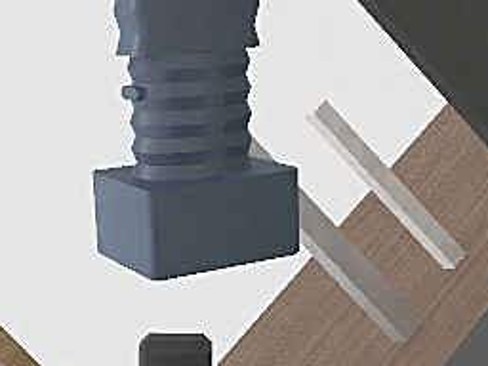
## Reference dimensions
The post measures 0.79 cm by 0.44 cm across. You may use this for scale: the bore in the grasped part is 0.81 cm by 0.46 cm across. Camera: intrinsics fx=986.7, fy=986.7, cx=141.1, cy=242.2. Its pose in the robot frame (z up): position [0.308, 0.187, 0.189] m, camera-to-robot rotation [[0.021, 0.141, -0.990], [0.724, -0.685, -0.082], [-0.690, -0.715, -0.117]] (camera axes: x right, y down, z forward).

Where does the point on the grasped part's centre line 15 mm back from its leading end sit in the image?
[191, 110]
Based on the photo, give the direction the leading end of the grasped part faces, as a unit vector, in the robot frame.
[-0.11, -0.65, -0.76]
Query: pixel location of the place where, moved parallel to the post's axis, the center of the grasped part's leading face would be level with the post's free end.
[196, 337]
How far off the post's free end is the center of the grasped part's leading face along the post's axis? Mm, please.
9.3 mm
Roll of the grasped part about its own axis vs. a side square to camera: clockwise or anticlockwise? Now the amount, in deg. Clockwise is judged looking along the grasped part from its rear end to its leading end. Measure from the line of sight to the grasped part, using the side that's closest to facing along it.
29° anticlockwise
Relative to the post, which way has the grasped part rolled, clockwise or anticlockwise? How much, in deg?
31° anticlockwise
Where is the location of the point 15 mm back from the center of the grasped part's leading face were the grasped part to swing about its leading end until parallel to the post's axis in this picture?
[196, 110]
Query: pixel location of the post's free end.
[175, 336]
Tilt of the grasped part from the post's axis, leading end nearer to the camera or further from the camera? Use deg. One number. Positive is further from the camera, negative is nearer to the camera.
0
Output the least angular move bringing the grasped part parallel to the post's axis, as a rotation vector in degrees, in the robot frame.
[-2, 0, 0]
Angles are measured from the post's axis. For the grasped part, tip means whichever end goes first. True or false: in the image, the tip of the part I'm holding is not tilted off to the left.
True
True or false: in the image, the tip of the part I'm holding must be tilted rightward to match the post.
False
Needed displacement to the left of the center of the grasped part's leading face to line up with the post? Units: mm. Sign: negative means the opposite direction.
2.3
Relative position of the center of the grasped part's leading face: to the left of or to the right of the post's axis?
right
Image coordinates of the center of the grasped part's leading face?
[196, 253]
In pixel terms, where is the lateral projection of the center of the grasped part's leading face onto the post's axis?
[175, 252]
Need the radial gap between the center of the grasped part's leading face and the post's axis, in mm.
2.3
